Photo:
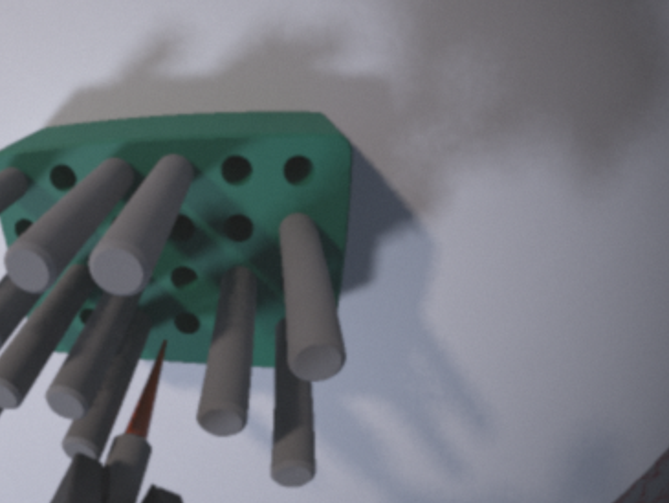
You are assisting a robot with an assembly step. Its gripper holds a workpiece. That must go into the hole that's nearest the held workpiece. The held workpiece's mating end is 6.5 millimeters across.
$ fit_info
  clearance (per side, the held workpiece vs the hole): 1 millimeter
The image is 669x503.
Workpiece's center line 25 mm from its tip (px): (145, 405)
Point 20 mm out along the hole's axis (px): (176, 365)
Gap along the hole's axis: 9 mm
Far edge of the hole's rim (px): (184, 333)
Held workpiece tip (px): (165, 340)

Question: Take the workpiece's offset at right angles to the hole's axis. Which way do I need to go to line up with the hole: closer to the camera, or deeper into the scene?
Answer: Closer to the camera.

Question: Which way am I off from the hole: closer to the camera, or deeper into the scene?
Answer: Deeper into the scene.
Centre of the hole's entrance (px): (187, 323)
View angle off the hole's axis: 37°
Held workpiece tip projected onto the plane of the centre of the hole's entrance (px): (170, 324)

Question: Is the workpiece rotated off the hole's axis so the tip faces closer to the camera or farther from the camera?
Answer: Closer
